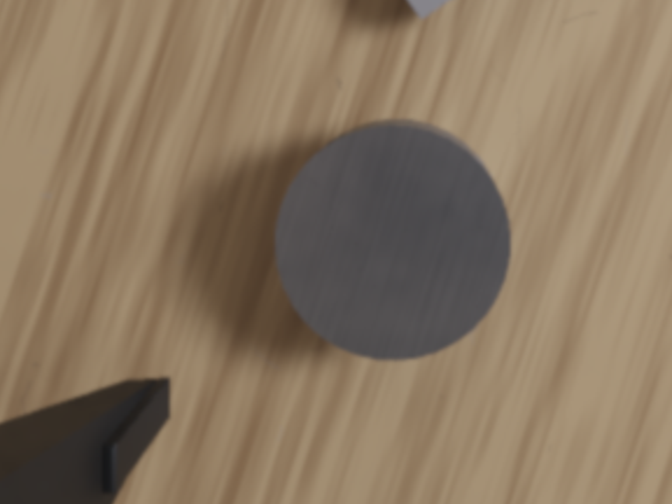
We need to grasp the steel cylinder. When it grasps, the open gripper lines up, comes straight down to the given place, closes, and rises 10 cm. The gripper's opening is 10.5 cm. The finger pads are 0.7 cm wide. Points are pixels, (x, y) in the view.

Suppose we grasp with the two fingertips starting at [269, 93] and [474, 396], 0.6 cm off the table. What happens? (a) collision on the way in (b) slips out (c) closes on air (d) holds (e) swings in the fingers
d
